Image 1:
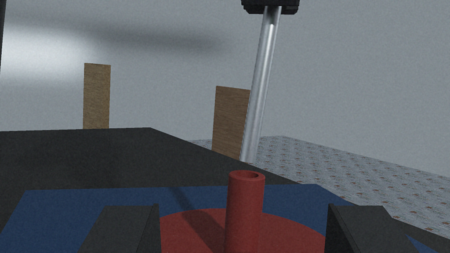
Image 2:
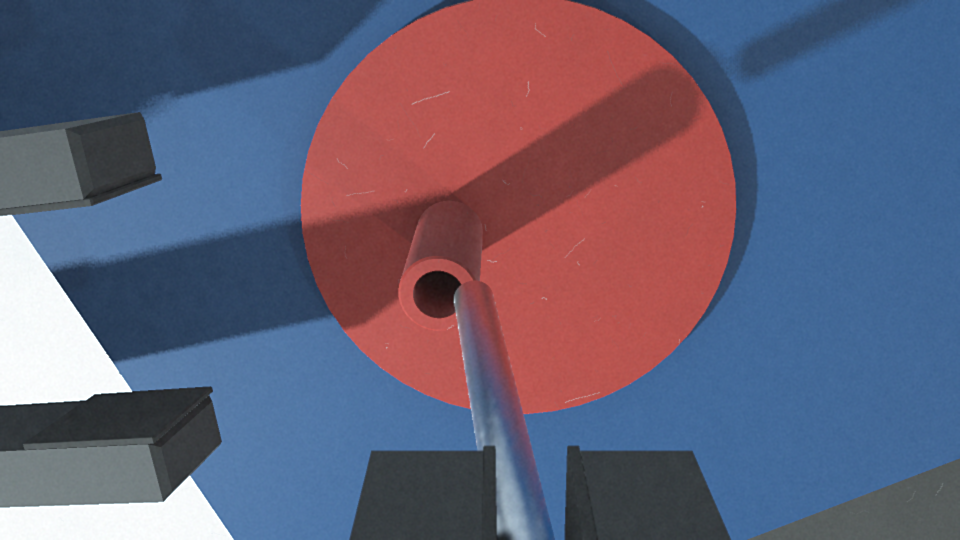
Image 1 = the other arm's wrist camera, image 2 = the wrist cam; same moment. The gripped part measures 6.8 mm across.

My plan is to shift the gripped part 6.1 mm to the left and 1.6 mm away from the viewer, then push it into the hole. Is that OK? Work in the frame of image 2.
Not yet. Swing the gripped part's rear end 7.3° to the left and 3.3° toward the viewer, pivoting on its tip. Then make that move, and push it straight in.
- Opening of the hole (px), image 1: (247, 174)
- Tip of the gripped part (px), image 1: (247, 161)
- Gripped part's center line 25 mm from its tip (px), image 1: (257, 99)
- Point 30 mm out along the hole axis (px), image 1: (253, 96)
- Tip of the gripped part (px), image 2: (473, 298)
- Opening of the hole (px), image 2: (438, 294)
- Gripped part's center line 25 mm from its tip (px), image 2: (489, 373)
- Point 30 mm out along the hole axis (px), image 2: (424, 371)
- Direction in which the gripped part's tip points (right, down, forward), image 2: [-0.10, -0.40, 0.91]
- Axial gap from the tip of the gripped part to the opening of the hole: 3.7 mm
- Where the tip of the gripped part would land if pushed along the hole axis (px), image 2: (474, 290)
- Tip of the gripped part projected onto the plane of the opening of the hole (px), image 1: (246, 170)
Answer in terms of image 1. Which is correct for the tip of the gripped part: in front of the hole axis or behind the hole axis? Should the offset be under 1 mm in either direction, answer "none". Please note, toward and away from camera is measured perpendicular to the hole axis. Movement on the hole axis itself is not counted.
Behind
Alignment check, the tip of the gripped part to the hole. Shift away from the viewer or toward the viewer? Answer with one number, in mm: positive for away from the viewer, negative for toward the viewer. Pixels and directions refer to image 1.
-6.3
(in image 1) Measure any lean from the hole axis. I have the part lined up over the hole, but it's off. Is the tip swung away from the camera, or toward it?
Toward the camera.
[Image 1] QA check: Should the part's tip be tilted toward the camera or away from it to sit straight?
The tip should be tilted 6.5° away from the camera.
